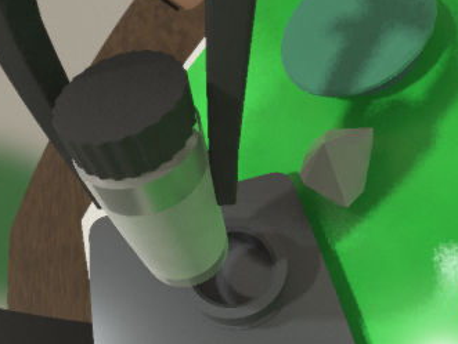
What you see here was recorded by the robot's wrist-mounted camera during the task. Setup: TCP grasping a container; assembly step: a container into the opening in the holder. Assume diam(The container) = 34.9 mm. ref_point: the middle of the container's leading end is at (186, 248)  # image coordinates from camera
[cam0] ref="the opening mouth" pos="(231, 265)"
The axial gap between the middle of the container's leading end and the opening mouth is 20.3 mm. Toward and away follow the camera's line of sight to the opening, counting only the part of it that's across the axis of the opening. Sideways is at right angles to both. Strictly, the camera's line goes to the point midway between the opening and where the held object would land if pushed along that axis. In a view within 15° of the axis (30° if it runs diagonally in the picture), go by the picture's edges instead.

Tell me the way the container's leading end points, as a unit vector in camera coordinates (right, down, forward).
[0.06, 0.58, 0.81]

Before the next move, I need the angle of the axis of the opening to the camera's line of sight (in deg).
23°

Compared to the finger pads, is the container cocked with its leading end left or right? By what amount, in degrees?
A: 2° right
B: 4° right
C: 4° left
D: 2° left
D

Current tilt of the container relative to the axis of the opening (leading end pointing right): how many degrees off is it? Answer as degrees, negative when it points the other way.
-2

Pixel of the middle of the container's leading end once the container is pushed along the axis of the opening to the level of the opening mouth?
(197, 266)

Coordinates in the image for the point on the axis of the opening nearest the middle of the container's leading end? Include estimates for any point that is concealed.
(224, 246)

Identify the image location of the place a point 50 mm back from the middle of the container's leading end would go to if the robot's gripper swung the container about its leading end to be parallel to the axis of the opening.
(146, 175)

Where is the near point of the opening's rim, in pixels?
(249, 299)
